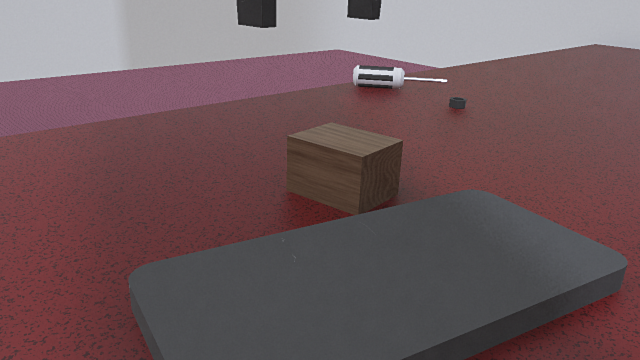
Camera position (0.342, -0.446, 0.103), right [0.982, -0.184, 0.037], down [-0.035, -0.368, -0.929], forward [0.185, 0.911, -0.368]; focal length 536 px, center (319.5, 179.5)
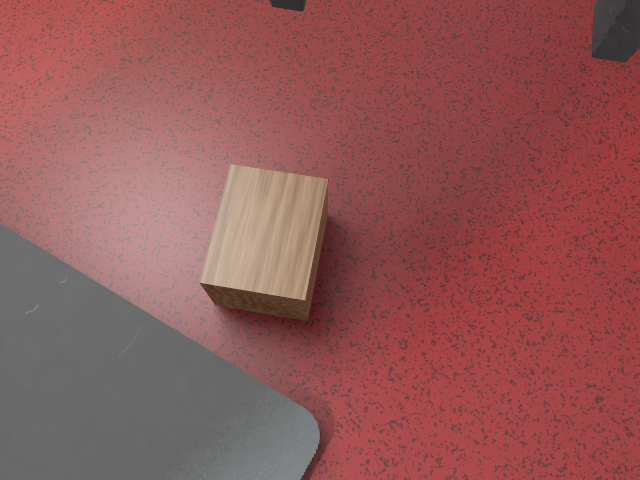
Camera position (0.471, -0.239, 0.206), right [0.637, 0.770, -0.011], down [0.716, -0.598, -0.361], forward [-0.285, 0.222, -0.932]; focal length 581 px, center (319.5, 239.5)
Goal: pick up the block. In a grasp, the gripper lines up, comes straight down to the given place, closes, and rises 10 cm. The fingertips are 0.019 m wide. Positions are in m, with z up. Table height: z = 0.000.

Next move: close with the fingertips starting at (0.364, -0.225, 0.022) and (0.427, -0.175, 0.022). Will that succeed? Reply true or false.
true
